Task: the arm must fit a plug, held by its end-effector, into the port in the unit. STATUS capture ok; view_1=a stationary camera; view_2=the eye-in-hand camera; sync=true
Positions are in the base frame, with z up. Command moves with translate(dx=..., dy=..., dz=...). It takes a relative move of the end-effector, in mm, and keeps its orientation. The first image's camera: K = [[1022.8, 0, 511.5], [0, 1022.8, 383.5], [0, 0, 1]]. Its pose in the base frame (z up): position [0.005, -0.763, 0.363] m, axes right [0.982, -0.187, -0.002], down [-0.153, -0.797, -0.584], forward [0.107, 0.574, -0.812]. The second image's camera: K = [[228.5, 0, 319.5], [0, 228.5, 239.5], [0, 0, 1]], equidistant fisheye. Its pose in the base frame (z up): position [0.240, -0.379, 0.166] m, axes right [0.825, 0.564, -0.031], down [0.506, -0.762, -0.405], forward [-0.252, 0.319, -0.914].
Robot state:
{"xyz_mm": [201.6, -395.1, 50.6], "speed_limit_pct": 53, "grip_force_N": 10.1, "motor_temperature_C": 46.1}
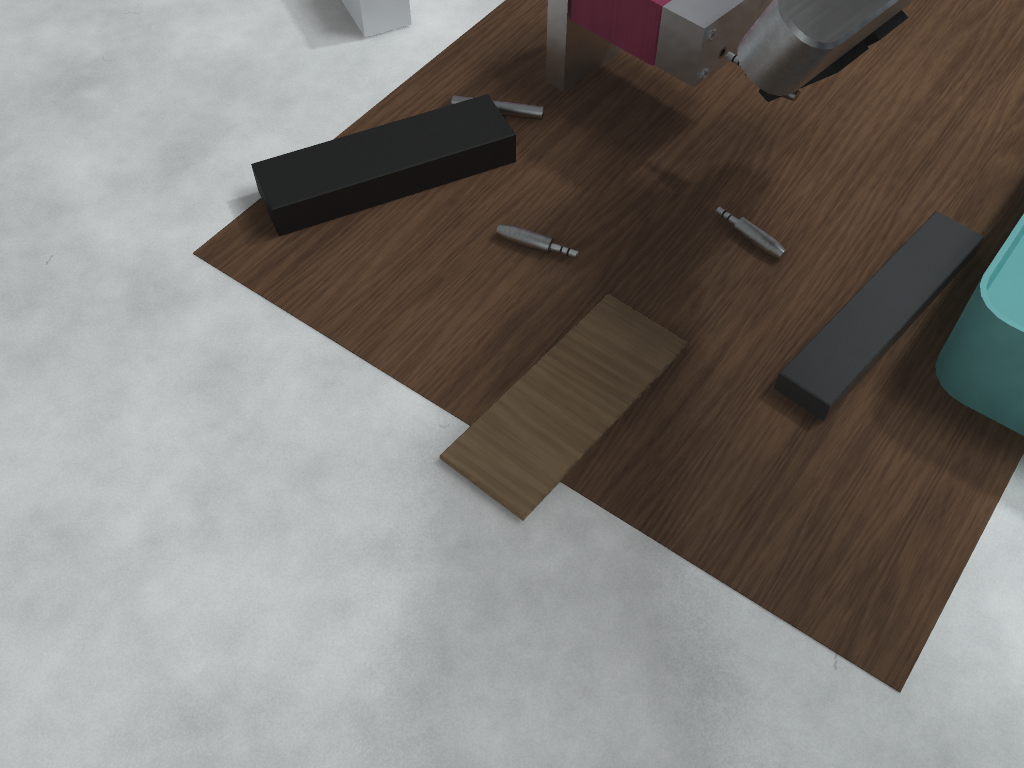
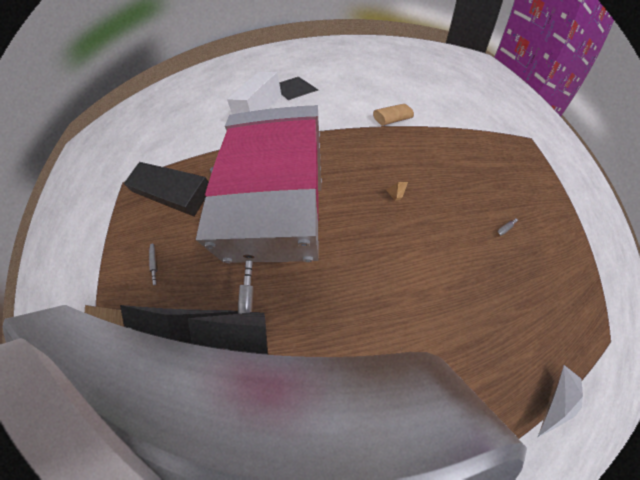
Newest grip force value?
10.1 N

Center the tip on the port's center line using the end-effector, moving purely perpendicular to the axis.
translate(dx=-0.5, dy=-0.3, dz=0.0)
